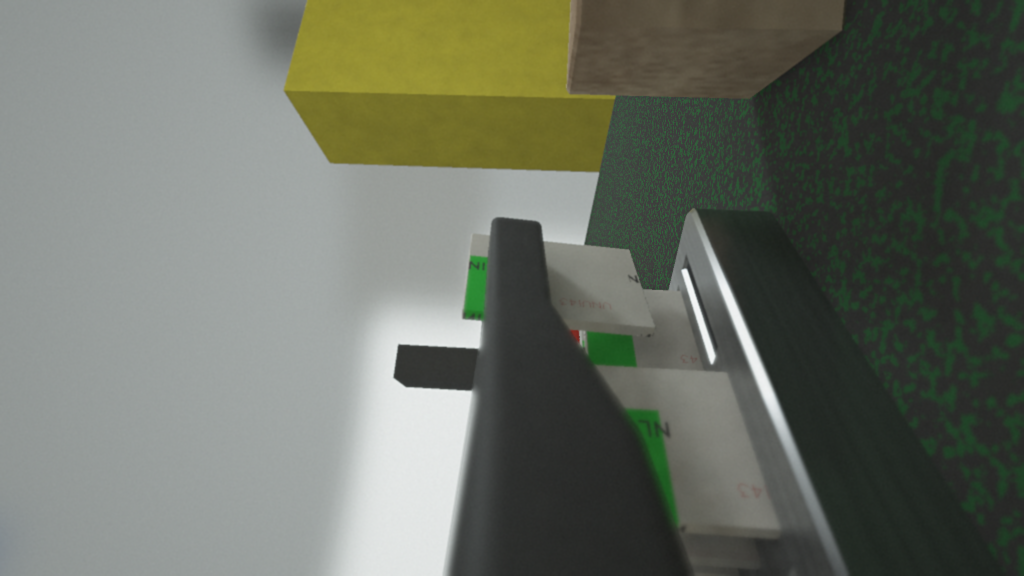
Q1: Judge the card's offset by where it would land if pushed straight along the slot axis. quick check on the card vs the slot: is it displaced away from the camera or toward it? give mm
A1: away from the camera, 3.5 mm

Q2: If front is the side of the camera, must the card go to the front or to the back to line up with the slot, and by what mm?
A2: To the front, 3.5 mm.

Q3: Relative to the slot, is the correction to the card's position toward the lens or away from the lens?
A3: Toward the lens

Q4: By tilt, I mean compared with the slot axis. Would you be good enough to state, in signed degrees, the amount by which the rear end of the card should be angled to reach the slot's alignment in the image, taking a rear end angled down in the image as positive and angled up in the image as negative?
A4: +3°

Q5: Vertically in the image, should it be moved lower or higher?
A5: Lower

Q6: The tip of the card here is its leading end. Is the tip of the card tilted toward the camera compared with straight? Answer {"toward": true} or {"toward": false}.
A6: {"toward": false}

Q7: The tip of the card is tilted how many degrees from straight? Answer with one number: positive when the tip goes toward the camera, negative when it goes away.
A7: -7°
